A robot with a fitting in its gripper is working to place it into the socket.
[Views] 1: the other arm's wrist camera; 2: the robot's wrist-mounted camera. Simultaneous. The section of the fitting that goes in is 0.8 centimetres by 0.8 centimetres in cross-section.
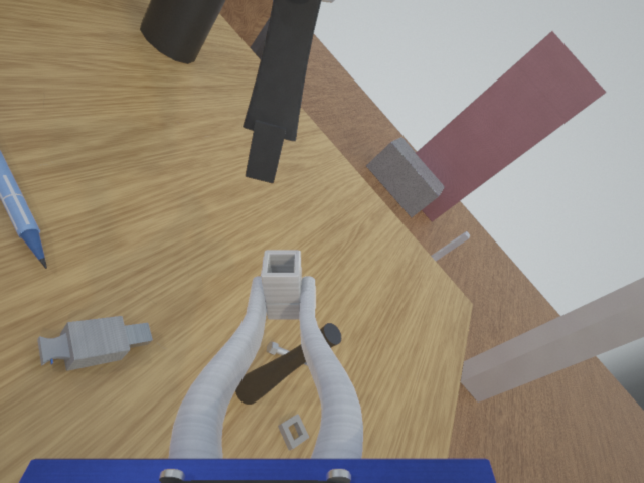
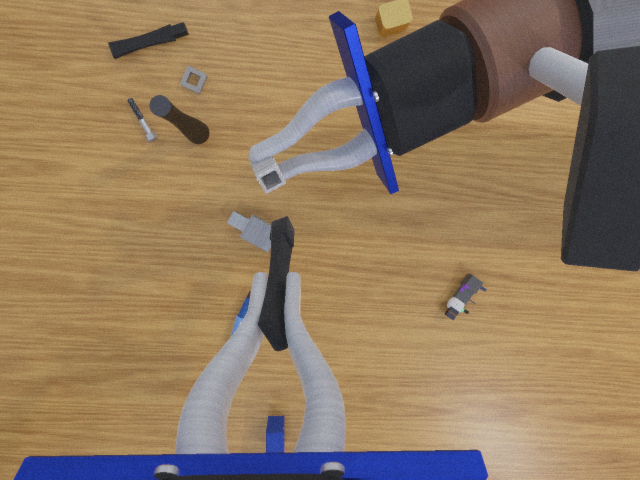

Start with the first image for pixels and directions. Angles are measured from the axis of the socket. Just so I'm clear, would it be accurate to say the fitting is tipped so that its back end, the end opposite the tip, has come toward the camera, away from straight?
No
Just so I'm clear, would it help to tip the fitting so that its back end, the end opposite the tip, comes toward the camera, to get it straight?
Yes
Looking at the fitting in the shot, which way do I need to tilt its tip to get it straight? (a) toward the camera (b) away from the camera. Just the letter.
b
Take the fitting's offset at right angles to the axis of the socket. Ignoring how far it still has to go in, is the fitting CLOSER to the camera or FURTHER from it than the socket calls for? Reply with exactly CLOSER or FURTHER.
FURTHER
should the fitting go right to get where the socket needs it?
yes
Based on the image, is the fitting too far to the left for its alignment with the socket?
Yes
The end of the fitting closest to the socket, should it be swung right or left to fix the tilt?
It should be swung right.
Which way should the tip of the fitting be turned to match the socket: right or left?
Right
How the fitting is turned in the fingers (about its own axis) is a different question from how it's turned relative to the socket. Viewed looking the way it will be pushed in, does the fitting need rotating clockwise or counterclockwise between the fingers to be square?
clockwise
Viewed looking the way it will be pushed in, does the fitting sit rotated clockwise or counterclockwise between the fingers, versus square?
counterclockwise
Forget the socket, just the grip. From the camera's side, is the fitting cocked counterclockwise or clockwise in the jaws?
counterclockwise
